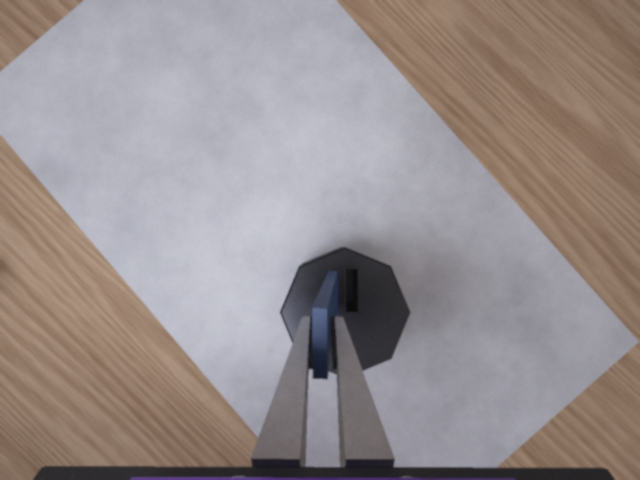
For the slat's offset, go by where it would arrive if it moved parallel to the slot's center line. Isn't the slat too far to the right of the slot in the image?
No
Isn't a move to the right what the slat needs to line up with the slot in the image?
Yes
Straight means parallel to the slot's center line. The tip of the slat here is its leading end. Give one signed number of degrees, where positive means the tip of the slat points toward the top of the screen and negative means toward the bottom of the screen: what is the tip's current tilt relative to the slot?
3.8
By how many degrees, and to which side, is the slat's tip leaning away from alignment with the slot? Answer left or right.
5.1 degrees, right
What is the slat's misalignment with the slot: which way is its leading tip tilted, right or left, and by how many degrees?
Right, 5.1 degrees
